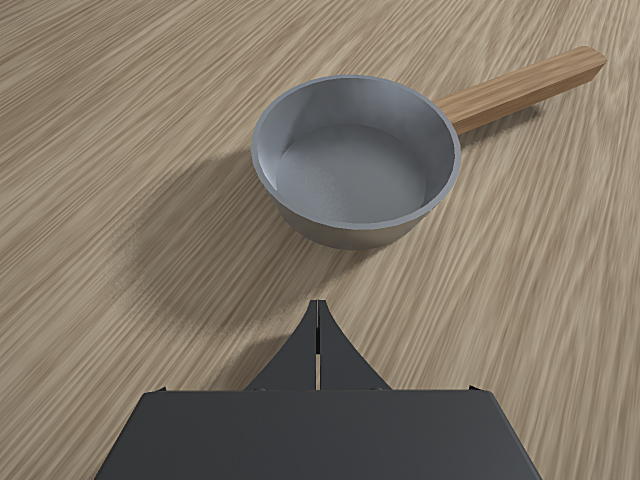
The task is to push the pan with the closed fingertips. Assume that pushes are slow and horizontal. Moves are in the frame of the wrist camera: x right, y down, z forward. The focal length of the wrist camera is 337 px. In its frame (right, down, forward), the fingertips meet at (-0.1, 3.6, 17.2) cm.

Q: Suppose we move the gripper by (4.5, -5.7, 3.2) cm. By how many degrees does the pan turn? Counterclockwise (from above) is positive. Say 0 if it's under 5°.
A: 14

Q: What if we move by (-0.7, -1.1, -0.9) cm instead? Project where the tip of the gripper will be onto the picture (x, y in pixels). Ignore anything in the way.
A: (302, 292)

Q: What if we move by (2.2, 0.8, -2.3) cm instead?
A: (367, 341)
